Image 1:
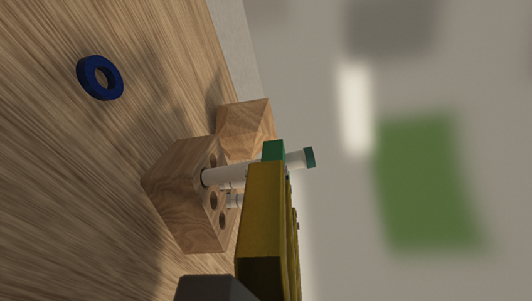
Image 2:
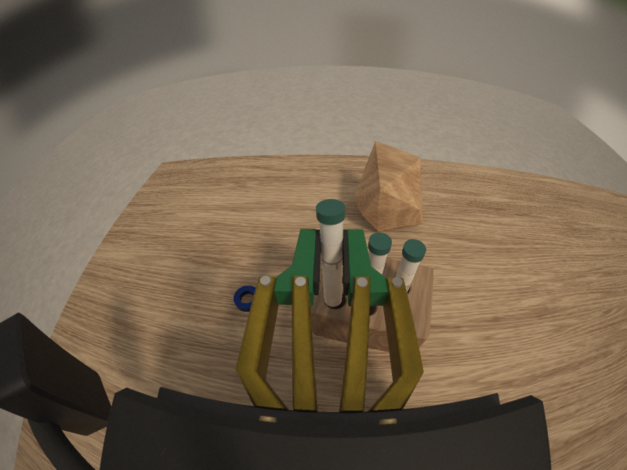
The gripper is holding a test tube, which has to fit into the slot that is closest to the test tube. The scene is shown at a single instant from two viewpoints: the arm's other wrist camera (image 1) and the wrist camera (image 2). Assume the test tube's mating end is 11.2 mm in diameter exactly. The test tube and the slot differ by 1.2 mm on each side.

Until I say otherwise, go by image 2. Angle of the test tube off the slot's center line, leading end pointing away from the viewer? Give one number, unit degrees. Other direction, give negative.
-5

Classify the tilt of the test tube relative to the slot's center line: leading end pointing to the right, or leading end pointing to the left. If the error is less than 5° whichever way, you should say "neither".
neither

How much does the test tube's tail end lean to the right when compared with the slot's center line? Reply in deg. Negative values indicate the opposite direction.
-2

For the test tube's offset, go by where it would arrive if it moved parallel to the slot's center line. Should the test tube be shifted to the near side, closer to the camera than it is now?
No

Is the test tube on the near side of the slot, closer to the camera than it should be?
Yes

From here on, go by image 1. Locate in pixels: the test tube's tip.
[205, 178]

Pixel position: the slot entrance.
[205, 178]

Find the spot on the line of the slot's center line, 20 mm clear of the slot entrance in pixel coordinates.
[233, 175]

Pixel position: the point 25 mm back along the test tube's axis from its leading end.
[240, 171]

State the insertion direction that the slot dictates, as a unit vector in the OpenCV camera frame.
[-0.98, 0.11, 0.17]

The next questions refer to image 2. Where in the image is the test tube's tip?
[333, 300]

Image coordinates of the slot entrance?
[335, 299]

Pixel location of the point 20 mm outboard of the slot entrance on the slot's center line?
[336, 282]

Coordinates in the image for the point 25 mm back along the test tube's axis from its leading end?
[332, 275]

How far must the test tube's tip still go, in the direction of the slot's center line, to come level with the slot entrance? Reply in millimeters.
0.6 mm

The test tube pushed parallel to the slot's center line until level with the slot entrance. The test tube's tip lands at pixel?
[333, 300]

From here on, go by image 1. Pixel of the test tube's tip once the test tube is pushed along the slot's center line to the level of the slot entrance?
[204, 178]
